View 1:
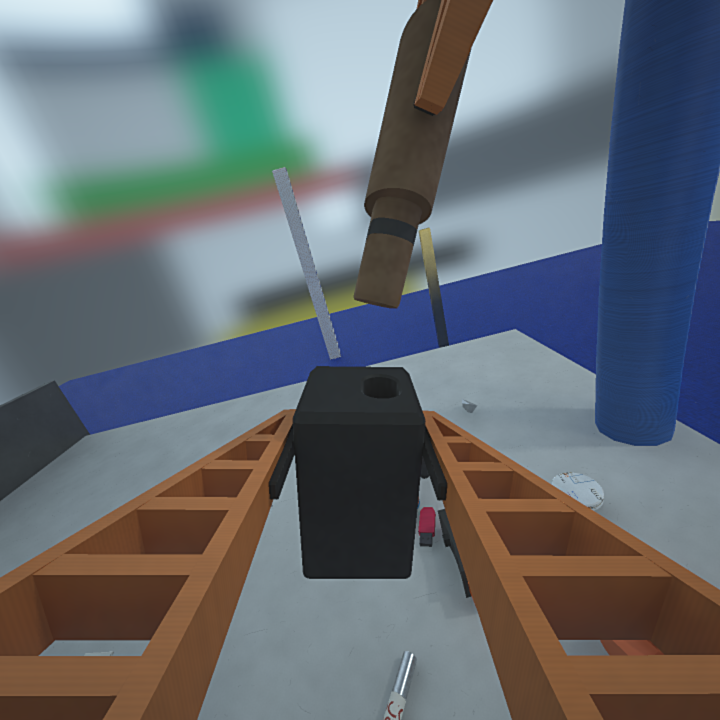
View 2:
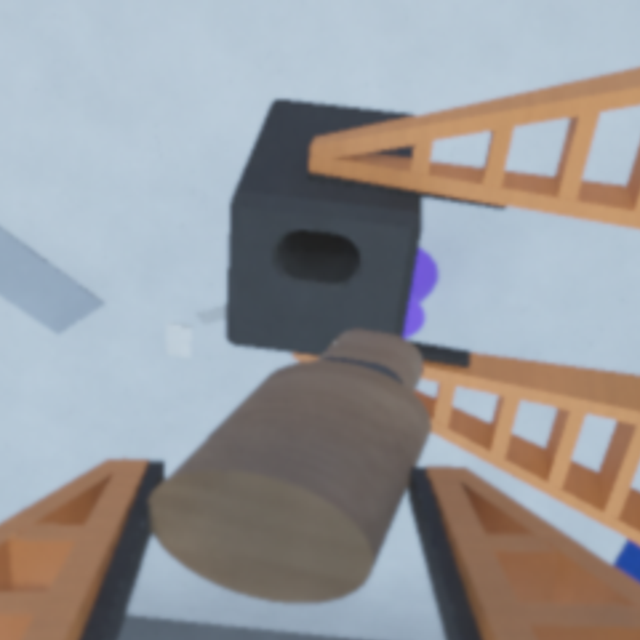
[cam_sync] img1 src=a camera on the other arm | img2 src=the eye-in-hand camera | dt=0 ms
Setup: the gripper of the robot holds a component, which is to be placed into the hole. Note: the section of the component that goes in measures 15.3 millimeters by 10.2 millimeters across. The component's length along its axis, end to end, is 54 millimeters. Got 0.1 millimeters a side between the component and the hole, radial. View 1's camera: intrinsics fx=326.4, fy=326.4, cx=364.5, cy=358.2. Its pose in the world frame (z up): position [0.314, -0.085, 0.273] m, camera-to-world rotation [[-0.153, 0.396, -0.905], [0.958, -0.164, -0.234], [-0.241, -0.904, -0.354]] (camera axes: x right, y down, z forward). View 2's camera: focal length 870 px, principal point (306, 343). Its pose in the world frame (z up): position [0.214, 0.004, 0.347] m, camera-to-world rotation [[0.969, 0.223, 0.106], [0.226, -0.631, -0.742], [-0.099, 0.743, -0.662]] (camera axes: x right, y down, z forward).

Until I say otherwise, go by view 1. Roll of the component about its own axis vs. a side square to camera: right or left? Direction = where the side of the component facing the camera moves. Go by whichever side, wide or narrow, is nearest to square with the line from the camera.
right
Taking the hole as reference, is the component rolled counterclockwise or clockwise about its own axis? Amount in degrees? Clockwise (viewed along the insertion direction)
counterclockwise, 4°
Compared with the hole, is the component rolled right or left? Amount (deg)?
right, 4°
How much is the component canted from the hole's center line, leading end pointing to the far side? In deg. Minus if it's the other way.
-14
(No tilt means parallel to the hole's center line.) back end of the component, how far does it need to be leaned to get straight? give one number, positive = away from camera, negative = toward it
-14°
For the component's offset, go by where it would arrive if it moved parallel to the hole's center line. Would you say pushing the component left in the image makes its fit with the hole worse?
Yes
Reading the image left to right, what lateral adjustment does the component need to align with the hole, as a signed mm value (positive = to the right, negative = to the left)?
+2 mm
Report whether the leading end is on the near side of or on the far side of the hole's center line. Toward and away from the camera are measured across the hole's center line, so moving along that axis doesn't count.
near side
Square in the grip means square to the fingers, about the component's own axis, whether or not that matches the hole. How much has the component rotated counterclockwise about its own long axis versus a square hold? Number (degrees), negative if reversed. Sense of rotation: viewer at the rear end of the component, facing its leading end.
-2
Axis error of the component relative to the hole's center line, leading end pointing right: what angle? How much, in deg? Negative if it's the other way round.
-11
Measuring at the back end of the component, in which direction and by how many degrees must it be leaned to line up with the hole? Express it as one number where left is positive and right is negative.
+11°
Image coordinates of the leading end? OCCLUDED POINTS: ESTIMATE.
(374, 303)
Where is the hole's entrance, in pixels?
(380, 385)
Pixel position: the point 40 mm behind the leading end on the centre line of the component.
(417, 121)
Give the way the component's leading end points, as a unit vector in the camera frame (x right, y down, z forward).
[-0.22, 0.97, 0.11]
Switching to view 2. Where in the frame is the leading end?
(376, 361)
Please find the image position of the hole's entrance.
(317, 258)
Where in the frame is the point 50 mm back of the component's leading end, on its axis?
(269, 517)
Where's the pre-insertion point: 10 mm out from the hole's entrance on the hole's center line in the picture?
(312, 285)
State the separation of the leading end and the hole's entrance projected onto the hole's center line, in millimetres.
26 mm
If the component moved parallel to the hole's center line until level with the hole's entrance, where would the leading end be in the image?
(381, 280)
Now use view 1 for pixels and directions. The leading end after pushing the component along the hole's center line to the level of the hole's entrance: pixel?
(372, 404)
